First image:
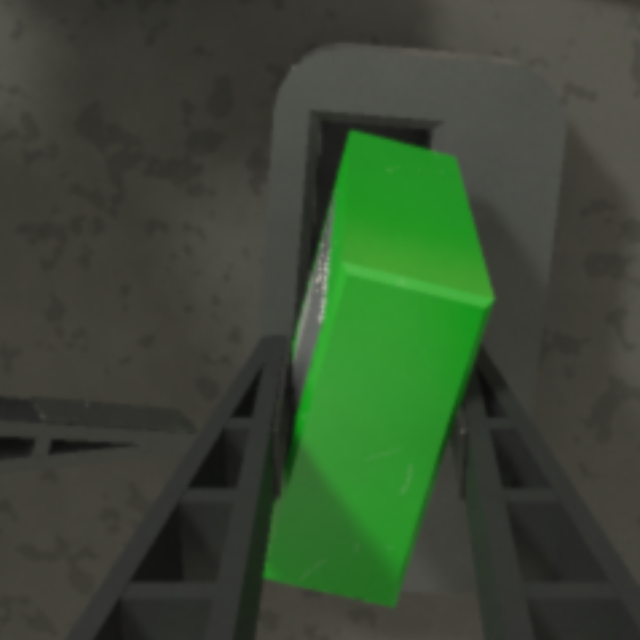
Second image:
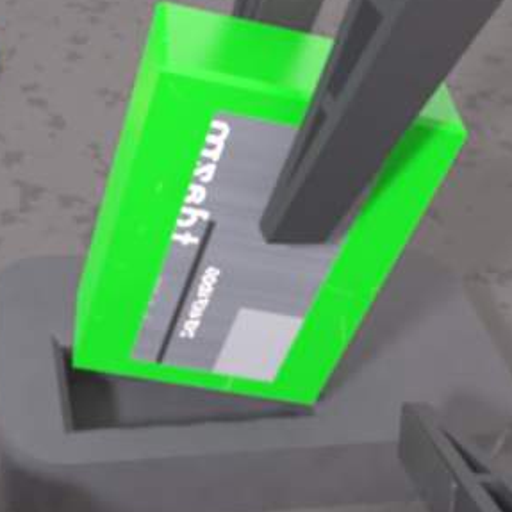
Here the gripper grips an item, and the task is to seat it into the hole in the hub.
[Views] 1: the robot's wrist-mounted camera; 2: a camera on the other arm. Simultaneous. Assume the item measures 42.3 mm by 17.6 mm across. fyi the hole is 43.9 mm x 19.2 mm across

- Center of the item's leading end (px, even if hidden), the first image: [369, 260]
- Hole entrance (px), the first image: [365, 252]
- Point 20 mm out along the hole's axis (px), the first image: [366, 283]
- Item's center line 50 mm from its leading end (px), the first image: [369, 406]
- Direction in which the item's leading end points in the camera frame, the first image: [0.00, -0.30, 0.95]
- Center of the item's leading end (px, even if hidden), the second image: [191, 351]
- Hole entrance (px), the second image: [188, 373]
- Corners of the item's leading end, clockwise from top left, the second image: [81, 300], [294, 336], [304, 402], [77, 366]
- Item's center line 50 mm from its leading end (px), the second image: [286, 121]
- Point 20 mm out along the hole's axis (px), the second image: [206, 297]
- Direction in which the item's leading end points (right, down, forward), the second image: [-0.23, 0.71, 0.66]
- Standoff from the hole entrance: 5.6 mm
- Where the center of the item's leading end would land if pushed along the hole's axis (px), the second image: [186, 371]
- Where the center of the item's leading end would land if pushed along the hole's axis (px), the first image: [369, 252]
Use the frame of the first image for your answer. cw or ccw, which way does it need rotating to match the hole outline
ccw
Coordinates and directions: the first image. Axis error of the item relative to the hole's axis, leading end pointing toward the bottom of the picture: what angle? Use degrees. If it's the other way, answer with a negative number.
-7
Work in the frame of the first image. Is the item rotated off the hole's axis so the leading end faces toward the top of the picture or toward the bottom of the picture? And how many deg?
Up, 7 deg
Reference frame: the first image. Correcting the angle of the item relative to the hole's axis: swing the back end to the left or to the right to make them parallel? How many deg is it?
0 deg
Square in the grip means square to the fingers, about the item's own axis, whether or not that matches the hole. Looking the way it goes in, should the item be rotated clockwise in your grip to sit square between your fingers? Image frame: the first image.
No
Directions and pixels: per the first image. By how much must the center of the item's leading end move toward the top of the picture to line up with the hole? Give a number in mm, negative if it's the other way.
-0.1
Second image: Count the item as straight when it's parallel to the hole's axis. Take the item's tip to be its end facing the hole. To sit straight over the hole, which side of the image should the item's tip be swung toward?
Right
